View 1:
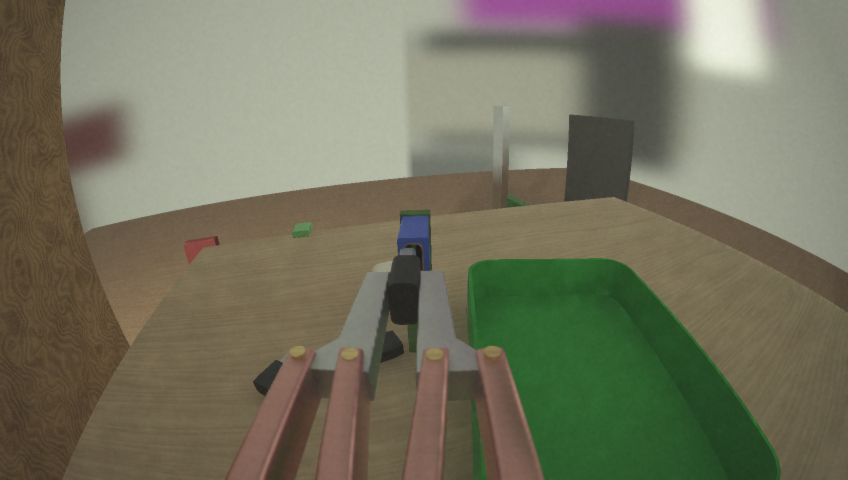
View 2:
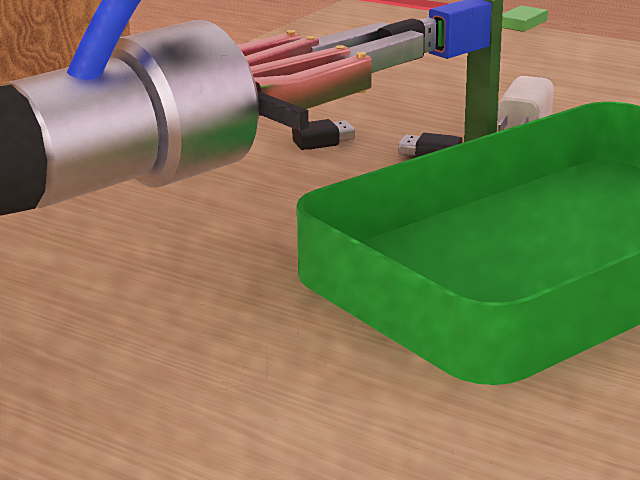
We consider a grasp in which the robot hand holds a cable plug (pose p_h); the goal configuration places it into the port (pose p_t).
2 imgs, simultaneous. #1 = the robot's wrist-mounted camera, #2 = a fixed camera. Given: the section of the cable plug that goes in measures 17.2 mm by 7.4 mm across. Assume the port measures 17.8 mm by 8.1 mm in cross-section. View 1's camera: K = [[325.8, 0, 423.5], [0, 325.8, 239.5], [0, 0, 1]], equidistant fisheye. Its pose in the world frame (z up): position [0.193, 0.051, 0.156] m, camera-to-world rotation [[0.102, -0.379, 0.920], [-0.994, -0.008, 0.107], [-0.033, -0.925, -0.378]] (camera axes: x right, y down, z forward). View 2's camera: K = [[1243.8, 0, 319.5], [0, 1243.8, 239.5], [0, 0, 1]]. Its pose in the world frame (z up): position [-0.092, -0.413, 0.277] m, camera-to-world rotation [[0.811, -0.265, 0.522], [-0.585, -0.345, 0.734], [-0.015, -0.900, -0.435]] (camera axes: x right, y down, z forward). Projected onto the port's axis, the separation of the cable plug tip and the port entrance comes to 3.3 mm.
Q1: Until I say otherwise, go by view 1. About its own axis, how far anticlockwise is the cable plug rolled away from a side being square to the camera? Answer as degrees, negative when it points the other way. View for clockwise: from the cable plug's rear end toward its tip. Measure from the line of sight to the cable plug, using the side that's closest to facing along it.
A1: 9
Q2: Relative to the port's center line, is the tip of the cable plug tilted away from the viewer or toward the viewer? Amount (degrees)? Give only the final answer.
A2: 0 degrees
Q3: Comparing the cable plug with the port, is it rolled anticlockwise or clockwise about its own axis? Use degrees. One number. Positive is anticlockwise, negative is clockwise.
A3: 0
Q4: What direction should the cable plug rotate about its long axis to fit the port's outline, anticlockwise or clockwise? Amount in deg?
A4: 0 degrees
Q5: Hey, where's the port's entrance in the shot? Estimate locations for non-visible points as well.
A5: [413, 261]
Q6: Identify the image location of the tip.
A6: [408, 264]
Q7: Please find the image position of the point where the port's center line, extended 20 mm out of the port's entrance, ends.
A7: [412, 282]
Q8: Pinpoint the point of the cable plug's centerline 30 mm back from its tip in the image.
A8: [404, 298]
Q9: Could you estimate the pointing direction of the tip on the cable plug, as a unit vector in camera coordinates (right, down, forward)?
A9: [0.01, -0.38, 0.93]
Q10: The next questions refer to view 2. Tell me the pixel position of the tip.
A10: [431, 33]
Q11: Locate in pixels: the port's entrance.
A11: [438, 33]
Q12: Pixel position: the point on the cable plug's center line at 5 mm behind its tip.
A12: [424, 35]
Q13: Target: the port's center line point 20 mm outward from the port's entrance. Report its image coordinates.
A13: [412, 41]
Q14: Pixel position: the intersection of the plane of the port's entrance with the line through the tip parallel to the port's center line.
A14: [435, 32]
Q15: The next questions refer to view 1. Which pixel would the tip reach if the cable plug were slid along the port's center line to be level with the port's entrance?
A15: [409, 261]
